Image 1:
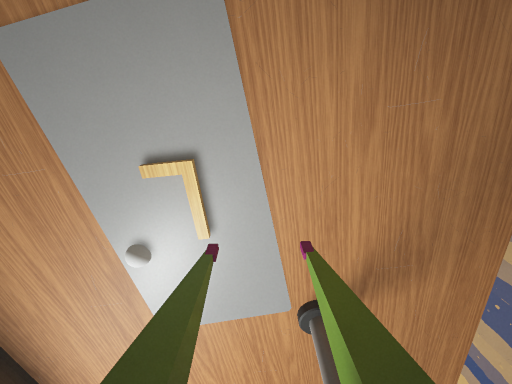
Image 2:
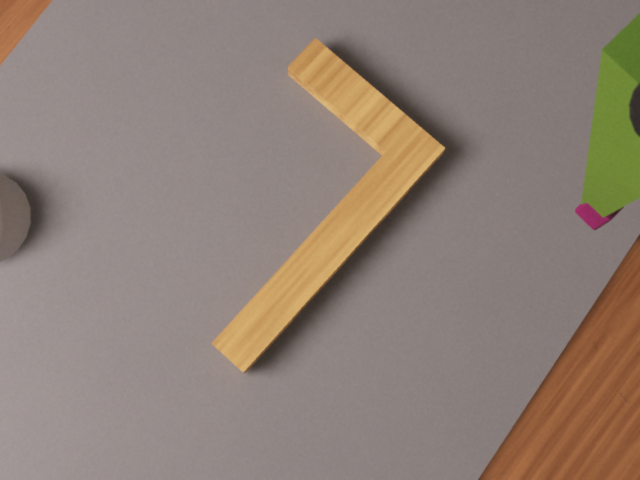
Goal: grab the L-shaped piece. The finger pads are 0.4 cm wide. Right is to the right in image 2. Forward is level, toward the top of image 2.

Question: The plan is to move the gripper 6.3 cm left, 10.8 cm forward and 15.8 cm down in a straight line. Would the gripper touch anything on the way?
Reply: No.
